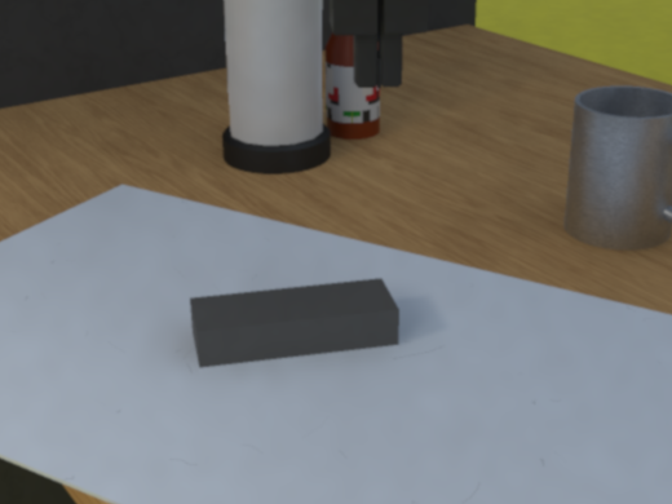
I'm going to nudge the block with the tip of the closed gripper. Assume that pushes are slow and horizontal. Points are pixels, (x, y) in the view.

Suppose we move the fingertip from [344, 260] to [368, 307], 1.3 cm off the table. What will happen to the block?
It slides, and turns clockwise by about 20° (seen from above).

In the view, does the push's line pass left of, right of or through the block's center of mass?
Right of it

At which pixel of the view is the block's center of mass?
[293, 321]

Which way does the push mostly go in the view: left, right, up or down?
down
